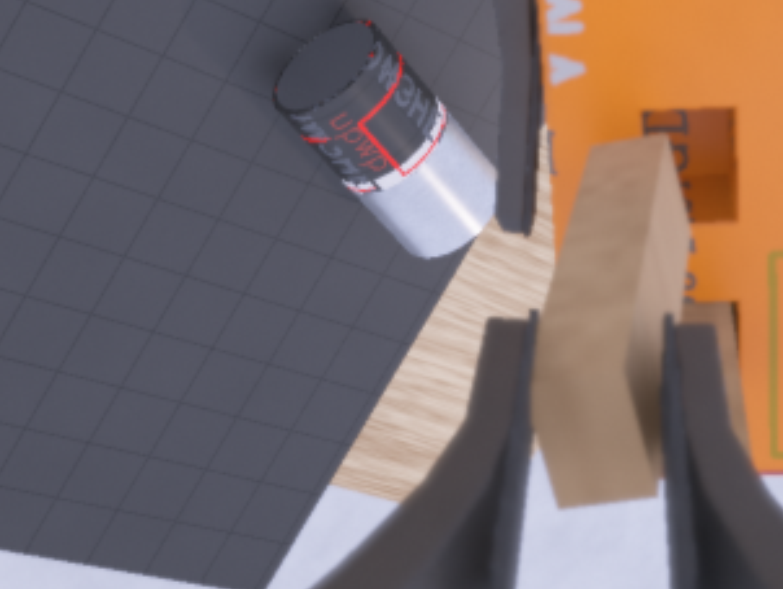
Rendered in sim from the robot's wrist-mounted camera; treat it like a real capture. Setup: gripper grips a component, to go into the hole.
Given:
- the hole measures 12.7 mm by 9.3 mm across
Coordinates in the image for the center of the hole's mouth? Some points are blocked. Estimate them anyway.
[689, 168]
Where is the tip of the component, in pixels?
[641, 189]
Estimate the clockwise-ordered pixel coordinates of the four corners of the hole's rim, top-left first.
[640, 111], [734, 107], [736, 222], [645, 226]
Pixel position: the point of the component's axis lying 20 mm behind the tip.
[619, 294]
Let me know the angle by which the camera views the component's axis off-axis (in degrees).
27
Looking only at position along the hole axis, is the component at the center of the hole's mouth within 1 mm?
yes
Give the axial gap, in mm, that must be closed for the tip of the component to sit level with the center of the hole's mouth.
0.7 mm
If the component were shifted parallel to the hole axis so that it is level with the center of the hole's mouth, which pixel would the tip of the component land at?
[641, 186]
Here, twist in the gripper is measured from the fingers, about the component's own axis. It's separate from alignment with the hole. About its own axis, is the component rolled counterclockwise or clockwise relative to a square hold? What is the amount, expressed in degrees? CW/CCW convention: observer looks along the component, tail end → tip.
15° counterclockwise
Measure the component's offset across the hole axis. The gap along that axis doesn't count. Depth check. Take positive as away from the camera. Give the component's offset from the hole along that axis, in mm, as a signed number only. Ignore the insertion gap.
+1.6
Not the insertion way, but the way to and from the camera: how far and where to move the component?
1.6 mm closer to the camera
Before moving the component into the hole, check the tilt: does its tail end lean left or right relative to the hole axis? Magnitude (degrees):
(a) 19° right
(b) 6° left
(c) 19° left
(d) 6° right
b
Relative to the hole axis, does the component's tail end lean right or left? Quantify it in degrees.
6° left
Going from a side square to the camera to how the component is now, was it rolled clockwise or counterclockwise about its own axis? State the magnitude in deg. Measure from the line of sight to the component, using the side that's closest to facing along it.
24° counterclockwise
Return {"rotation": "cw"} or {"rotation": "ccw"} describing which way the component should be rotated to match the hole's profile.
{"rotation": "cw"}
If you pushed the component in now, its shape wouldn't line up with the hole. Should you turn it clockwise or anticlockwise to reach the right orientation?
Turn it clockwise.
